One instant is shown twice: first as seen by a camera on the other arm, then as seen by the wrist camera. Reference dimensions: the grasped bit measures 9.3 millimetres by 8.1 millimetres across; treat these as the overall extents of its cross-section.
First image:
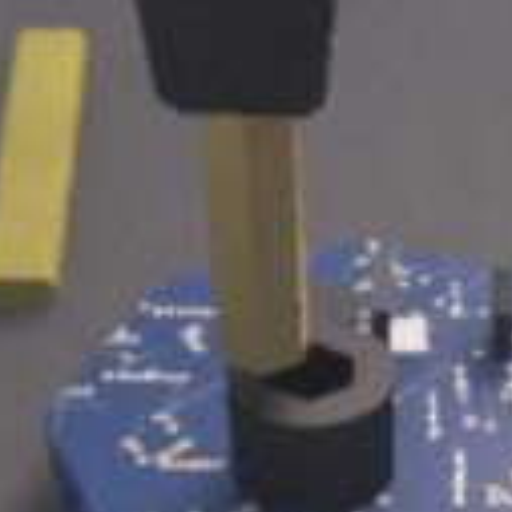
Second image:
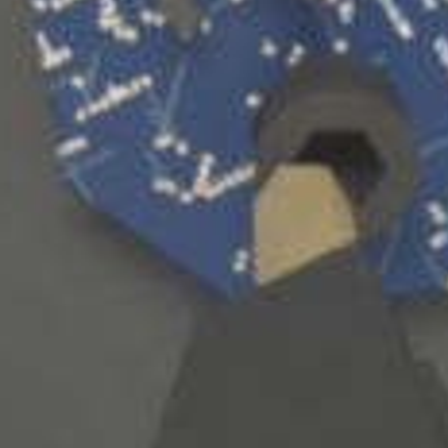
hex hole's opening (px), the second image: [337, 169]
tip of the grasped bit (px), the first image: [263, 349]
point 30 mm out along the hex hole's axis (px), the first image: [300, 97]
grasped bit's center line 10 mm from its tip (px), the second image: [306, 244]
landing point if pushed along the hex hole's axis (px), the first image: [265, 372]
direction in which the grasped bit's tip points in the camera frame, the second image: [-0.06, -0.18, 0.98]
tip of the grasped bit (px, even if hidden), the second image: [301, 202]
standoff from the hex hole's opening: 2.8 mm
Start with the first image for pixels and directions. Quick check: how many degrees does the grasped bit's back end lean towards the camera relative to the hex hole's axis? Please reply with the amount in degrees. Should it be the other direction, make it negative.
0
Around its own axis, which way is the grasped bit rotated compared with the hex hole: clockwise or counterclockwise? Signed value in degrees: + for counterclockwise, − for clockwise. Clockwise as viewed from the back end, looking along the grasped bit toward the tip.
-1
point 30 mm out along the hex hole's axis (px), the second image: [364, 305]
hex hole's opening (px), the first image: [310, 371]
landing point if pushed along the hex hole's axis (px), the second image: [300, 192]
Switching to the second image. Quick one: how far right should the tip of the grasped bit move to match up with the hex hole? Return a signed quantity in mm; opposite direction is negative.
+4.0
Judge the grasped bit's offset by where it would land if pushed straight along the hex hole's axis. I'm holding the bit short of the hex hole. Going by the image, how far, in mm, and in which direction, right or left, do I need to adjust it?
4.0 mm, right
